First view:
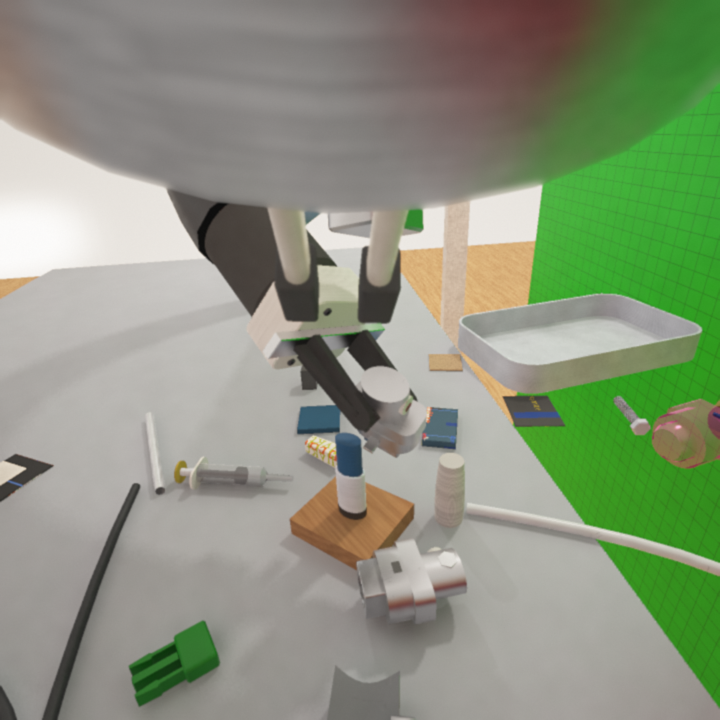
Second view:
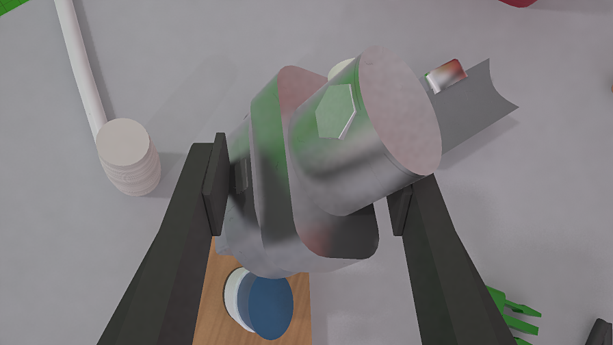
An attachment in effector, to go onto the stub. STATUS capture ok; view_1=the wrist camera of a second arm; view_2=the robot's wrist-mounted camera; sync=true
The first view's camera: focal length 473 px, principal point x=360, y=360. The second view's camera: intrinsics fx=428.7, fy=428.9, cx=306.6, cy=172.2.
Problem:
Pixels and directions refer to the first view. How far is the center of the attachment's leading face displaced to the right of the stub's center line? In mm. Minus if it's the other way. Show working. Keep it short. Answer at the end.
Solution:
Leading end at x=388, y=437, stub at x=348, y=439
Gap along the axis ≈ 5.6 mm
Pushed straight on, it lands at x=388, y=445
Its miss has a component of 39.9 px to the right
Scale that way ≈ 1.68 px/mm
Offset = 39.9 / 1.68 = 23.8 mm
=> 23.8
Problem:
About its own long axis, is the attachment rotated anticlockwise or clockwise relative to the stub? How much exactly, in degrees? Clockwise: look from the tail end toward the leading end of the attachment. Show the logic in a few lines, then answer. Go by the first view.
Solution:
Across its leading end, its midline runs from x=371, y=428 to x=405, y=447
Matched to the stub, that would run from x=371, y=428 to x=405, y=446
So it's rolled about 1° clockwise
=> Clockwise, 1 deg
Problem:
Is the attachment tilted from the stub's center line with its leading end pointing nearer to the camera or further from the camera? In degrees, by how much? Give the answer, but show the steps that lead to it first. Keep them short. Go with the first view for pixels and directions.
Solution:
If it were straight, the attachment would be seen about 54° from end-on
It's seen about 29° from end-on
Its tail end leans 54 - 29 = 25° nearer to the camera, so its leading end points further from the camera
=> Further, 25 deg
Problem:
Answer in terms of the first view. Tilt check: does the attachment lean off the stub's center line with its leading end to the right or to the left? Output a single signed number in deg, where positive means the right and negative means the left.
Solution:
2
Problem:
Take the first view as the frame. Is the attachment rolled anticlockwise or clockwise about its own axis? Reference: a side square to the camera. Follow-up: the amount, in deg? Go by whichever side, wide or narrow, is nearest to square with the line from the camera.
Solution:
Clockwise, 36 deg
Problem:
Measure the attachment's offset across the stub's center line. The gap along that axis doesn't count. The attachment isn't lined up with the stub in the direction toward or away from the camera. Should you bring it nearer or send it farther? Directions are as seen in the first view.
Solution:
Farther
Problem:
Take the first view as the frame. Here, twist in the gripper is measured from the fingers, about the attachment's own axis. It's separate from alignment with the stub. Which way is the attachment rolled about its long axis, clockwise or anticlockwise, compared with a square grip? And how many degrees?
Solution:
Anticlockwise, 9 deg
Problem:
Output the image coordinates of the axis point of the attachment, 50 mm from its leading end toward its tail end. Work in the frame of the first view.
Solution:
x=385, y=388
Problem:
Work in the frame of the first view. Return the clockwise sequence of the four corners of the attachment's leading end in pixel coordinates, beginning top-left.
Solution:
x=379, y=417, x=413, y=435, x=397, y=458, x=363, y=439
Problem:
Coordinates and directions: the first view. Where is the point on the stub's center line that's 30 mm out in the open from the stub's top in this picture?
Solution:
x=345, y=396
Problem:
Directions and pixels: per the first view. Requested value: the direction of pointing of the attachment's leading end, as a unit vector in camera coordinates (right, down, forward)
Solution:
[0.08, 0.62, 0.78]
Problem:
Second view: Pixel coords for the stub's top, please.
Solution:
x=271, y=304
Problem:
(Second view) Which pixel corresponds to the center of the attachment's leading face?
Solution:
x=244, y=212
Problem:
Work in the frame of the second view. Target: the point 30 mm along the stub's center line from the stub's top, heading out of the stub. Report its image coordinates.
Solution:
x=301, y=315
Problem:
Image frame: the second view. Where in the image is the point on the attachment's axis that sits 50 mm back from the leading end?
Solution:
x=384, y=118
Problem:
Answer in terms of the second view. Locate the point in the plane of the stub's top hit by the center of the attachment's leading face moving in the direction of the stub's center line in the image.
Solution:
x=241, y=215
